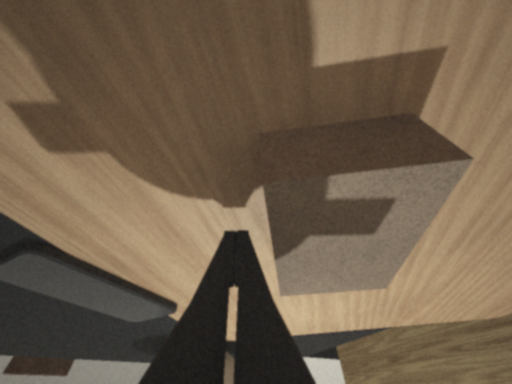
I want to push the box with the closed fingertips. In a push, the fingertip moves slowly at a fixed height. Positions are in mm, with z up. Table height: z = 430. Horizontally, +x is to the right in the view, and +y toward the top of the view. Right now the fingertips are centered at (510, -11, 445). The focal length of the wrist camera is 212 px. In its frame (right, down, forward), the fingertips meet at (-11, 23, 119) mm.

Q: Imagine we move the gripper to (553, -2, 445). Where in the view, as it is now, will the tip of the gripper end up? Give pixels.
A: (318, 222)

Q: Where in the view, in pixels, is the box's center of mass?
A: (332, 223)

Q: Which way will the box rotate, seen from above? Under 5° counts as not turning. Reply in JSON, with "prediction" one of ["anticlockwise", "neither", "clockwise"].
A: {"prediction": "neither"}

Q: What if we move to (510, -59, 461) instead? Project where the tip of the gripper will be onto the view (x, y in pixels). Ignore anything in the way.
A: (240, 297)
